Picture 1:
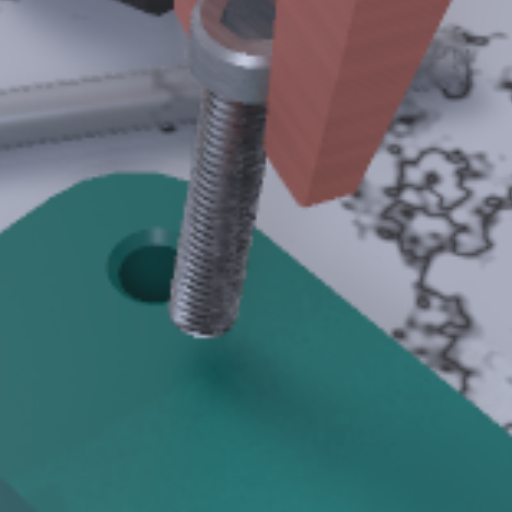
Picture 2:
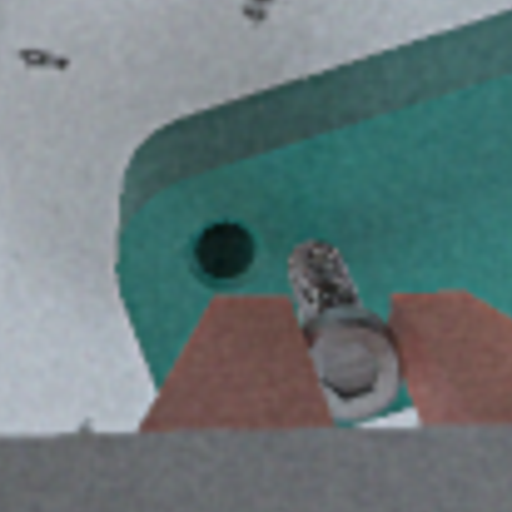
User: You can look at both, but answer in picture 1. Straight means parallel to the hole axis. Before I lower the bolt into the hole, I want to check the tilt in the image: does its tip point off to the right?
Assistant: No
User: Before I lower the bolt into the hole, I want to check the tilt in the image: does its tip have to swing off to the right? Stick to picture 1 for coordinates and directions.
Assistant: Yes
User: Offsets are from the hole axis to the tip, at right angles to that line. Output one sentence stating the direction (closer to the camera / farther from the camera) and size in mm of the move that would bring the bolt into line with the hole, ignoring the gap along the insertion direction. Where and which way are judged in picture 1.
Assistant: Move it 8.5 mm farther from the camera.
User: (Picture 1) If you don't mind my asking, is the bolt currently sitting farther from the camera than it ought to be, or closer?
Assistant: closer
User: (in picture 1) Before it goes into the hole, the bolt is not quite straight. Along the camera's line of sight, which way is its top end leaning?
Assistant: Away from the camera
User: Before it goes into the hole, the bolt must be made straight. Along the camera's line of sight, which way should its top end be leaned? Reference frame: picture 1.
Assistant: Toward the camera
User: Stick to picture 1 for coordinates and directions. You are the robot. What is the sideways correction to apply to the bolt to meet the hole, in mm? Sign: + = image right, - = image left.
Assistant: -4.0 mm
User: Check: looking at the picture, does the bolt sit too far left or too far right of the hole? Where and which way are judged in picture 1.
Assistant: Too far right
